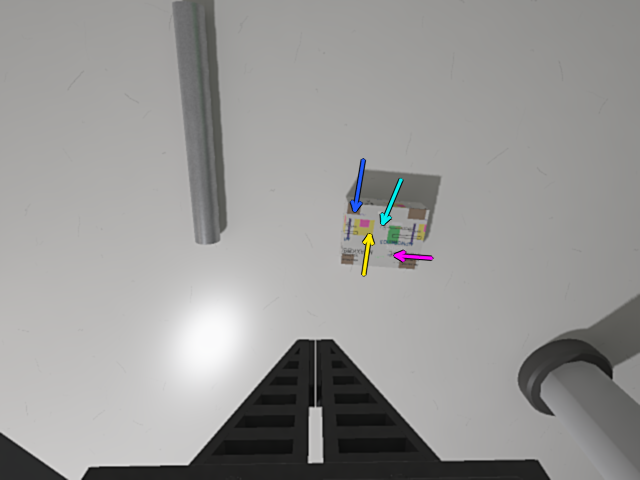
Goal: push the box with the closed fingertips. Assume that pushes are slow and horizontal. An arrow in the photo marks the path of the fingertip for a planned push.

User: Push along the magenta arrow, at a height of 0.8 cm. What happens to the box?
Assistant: It slides, and turns clockwise by about 20° (seen from above).
